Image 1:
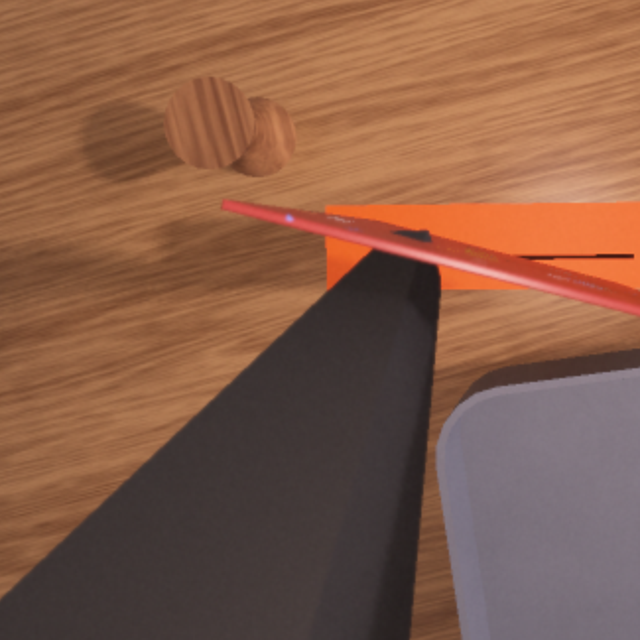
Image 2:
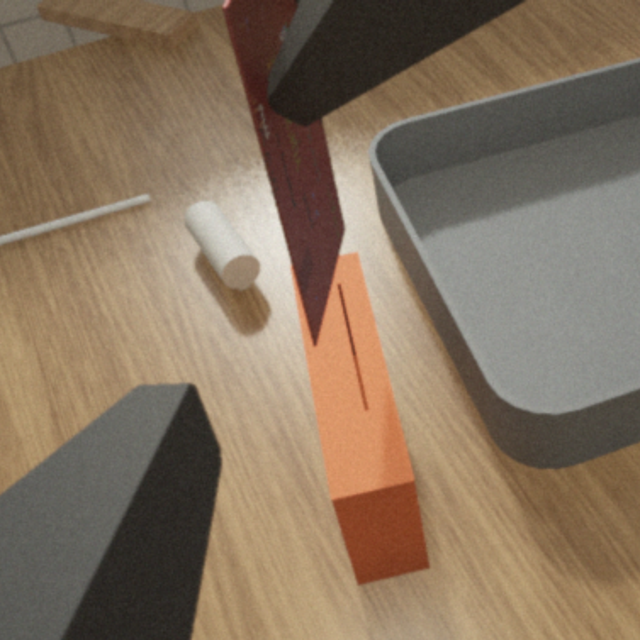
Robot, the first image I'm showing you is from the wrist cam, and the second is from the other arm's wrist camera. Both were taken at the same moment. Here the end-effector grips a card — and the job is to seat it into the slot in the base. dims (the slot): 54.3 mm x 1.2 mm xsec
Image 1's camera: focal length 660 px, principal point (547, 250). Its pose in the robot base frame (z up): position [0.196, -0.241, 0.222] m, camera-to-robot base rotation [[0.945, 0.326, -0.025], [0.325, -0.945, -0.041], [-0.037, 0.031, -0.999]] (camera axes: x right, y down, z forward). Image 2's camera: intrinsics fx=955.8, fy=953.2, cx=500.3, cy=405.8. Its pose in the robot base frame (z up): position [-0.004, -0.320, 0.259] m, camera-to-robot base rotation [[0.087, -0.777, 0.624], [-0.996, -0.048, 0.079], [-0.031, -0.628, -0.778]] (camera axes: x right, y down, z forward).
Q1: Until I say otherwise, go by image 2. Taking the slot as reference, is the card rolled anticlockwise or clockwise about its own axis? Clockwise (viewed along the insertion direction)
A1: Clockwise
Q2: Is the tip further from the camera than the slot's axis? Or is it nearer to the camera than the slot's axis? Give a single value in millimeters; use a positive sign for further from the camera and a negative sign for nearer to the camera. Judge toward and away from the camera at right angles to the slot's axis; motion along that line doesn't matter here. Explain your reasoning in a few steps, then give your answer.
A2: Tip at (331, 284), slot at (352, 343)
Gap along the axis ≈ 29.9 mm
Pushed straight in, it lands at (347, 356)
Its miss has a component of 11.8 px nearer to the camera
Scale that way ≈ 2.41 px/mm
Offset = 11.8 / 2.41 = 4.9 mm
Final answer: -4.9
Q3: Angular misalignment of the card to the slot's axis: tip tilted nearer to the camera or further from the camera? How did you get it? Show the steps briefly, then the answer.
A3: If it were straight, the card would be seen about 48° from end-on
It's seen about 55° from end-on
Its tail end leans 55 - 48 = 7° further from the camera, so its tip points nearer to the camera
Final answer: Nearer
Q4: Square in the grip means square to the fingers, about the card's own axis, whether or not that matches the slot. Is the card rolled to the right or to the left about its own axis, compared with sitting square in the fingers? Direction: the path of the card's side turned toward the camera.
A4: Left
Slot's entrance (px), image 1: (530, 257)
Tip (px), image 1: (499, 254)
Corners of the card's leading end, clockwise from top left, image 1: (385, 222), (611, 281), (610, 284), (384, 226)
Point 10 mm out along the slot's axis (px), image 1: (528, 259)
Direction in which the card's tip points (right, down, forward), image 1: [-0.10, -0.02, 0.99]
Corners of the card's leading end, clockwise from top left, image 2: (342, 232), (345, 232), (317, 343), (314, 343)
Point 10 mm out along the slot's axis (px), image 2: (346, 320)
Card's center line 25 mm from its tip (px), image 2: (312, 205)
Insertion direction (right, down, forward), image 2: [0.03, 0.63, 0.78]
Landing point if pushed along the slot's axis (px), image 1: (512, 249)
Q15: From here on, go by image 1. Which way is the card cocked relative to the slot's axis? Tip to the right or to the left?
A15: Left
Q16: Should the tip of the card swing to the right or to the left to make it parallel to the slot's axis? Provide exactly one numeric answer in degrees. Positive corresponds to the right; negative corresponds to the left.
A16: +8
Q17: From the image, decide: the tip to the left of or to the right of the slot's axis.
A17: Left
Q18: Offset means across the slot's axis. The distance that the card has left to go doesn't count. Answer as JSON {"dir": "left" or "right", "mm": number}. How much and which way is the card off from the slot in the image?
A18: {"dir": "left", "mm": 4.9}
